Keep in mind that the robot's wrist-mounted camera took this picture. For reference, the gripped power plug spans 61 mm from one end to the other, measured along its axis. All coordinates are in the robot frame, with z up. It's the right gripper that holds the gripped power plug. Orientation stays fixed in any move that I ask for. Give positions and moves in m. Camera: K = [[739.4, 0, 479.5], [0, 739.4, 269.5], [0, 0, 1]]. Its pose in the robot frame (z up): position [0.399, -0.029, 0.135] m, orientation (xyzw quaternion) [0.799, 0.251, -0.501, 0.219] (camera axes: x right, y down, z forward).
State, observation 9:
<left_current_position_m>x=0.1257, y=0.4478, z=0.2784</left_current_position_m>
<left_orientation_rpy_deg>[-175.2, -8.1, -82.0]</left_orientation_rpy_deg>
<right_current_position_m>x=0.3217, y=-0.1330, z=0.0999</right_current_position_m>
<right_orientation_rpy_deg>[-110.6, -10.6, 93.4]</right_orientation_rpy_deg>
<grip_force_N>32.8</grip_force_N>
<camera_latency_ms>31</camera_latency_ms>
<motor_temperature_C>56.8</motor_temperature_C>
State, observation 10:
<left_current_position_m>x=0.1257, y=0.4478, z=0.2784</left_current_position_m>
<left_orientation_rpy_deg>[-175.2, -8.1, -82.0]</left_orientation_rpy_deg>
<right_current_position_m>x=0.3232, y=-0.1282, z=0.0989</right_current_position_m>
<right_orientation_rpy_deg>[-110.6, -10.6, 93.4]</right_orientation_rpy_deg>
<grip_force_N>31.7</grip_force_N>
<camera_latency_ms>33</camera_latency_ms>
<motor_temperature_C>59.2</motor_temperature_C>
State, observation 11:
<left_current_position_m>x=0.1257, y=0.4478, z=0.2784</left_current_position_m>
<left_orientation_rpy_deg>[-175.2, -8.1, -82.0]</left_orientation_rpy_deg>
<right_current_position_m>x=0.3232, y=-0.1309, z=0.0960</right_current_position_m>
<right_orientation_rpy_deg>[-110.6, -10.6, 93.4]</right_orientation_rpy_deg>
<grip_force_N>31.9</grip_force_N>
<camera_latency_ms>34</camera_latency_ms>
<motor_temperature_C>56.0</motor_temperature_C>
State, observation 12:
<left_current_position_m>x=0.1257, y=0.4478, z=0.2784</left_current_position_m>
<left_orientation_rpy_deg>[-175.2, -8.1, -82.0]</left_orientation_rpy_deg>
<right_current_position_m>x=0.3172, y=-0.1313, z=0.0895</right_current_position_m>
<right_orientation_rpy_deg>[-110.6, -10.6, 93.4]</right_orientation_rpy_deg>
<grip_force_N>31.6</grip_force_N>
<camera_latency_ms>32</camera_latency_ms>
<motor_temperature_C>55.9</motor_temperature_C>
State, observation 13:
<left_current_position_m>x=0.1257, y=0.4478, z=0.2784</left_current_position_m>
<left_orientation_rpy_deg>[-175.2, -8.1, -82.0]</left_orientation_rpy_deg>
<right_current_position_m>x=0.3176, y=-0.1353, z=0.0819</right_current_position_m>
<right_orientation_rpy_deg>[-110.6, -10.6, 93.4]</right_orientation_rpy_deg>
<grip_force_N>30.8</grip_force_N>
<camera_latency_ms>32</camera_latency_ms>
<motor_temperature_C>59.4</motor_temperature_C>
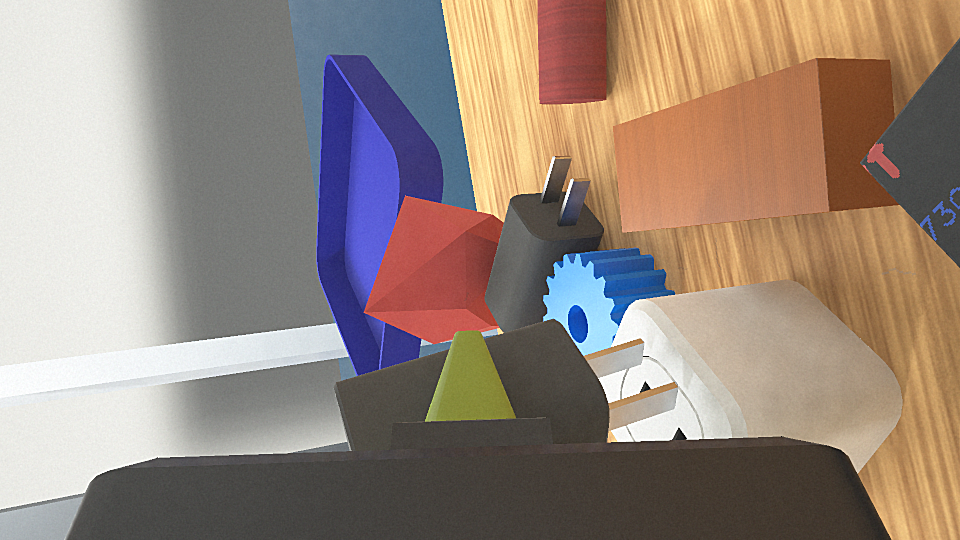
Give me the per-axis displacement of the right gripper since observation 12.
x=0.0004, y=-0.0040, z=-0.0076
